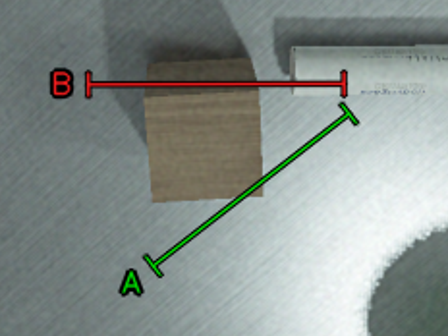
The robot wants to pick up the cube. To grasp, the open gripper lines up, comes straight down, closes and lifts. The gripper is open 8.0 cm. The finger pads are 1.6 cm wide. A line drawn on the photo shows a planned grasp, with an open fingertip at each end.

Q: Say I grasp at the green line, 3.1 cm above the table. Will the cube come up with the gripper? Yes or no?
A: No
